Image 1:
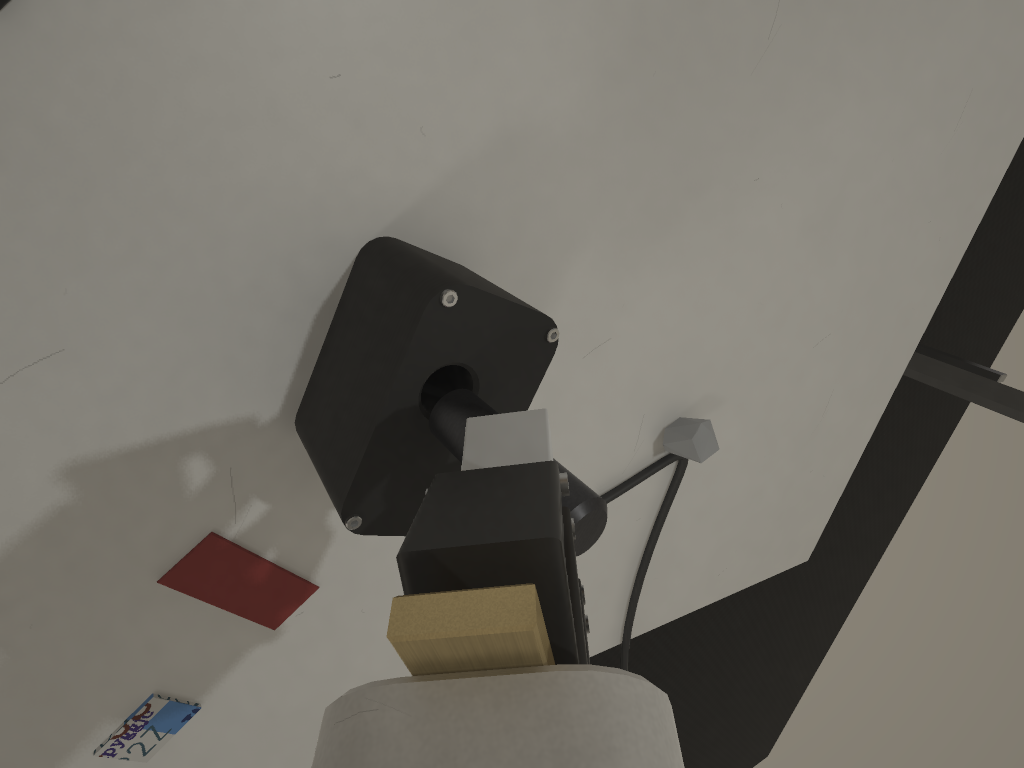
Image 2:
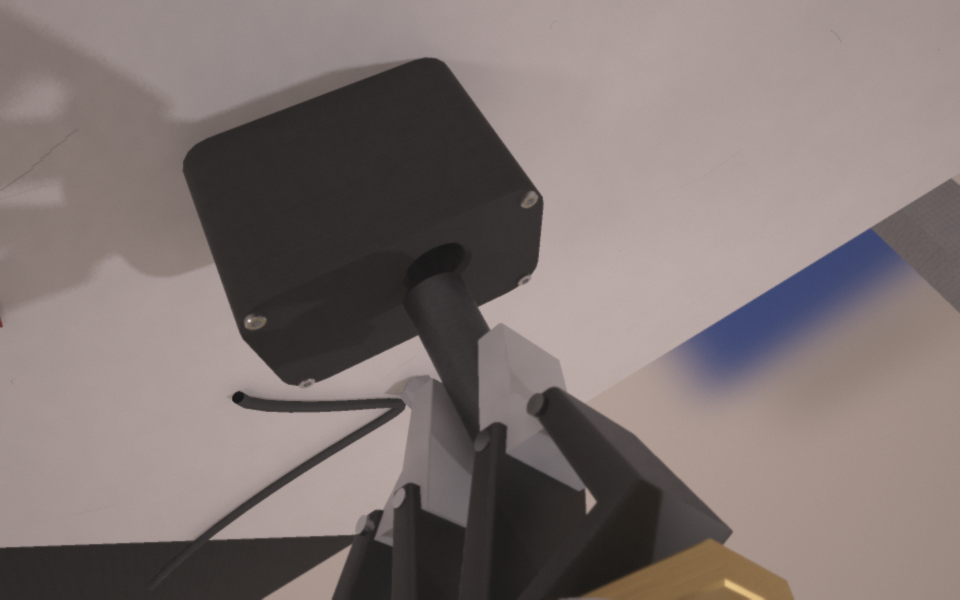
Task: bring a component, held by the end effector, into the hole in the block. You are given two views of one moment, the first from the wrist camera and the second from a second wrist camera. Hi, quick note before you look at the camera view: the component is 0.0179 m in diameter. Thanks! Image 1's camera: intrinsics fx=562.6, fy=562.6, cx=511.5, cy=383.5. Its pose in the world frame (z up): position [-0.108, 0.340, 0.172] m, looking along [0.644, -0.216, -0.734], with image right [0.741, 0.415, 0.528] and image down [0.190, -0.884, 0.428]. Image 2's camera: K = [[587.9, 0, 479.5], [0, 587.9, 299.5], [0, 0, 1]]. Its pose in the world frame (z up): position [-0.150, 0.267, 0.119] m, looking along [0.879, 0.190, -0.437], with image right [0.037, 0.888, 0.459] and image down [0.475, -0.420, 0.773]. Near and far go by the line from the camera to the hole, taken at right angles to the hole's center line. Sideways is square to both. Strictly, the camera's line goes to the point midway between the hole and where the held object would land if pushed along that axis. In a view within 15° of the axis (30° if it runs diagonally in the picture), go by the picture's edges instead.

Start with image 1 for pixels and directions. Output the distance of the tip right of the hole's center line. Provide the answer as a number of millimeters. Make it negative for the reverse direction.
-4
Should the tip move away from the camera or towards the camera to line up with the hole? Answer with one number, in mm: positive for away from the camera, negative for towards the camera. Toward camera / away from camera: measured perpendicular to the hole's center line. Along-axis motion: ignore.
-3
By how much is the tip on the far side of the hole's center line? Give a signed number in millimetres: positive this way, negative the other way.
+3
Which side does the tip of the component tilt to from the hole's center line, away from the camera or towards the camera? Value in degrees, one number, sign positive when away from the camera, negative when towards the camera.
-5.4
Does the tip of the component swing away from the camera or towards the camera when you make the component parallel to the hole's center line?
Away
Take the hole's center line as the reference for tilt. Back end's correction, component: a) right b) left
b
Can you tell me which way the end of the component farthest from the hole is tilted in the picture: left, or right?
Right
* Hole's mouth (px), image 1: x=449, y=393
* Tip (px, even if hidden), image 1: x=450, y=411
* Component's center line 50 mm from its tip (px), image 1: x=556, y=506
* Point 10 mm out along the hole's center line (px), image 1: x=464, y=408
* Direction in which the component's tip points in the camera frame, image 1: [-0.60, -0.45, 0.66]
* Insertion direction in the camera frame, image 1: [-0.53, -0.43, 0.73]
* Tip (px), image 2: x=429, y=285
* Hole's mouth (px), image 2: x=438, y=268
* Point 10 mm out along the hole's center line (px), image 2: x=453, y=295
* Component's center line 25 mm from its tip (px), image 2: x=469, y=362
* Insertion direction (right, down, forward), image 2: [-0.46, -0.77, 0.44]
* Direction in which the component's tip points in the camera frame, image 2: [-0.46, -0.82, 0.34]
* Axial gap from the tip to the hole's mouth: 3 mm
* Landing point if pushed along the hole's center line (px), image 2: x=424, y=276
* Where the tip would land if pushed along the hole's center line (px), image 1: x=446, y=406
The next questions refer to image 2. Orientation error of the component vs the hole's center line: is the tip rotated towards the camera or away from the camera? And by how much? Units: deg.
Towards, 5.9 degrees
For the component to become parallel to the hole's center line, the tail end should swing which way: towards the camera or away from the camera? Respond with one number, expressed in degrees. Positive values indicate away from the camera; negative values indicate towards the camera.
-5.9
